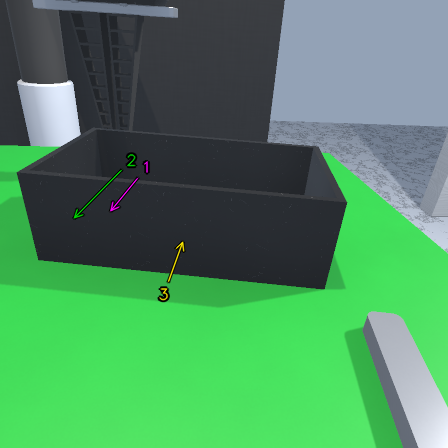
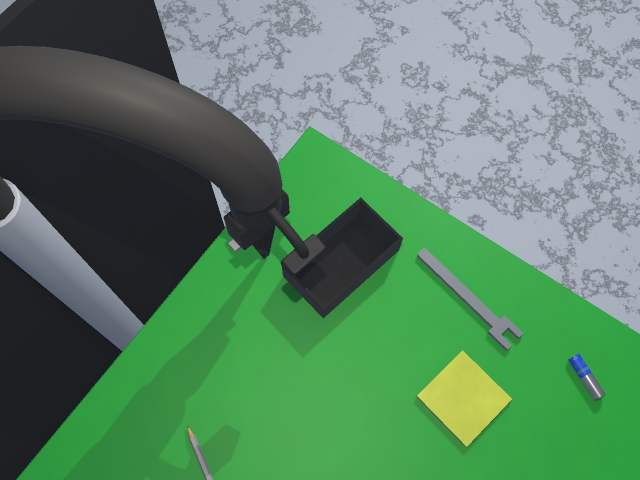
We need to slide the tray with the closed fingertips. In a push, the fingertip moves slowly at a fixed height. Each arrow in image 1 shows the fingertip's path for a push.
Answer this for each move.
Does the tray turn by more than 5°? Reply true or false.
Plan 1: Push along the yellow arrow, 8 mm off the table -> false
